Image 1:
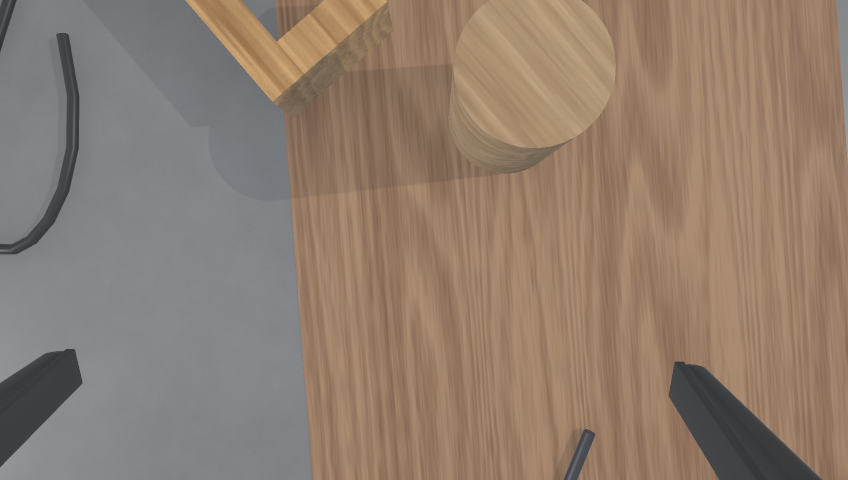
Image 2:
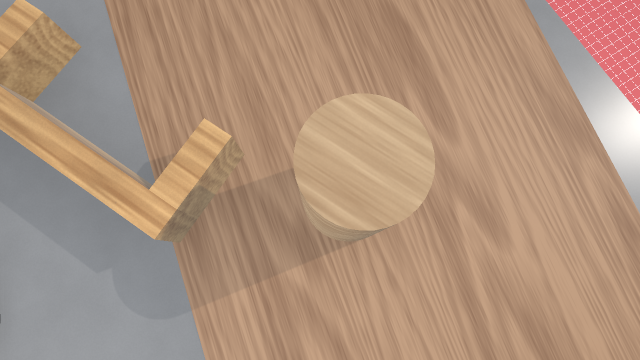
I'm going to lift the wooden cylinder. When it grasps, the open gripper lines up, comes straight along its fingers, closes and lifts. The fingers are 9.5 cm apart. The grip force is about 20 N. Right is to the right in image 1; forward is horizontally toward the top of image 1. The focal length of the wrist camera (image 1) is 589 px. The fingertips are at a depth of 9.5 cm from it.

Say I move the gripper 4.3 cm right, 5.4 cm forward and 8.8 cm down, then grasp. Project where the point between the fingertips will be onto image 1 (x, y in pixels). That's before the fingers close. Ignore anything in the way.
[542, 129]

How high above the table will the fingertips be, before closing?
8.4 cm

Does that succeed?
No
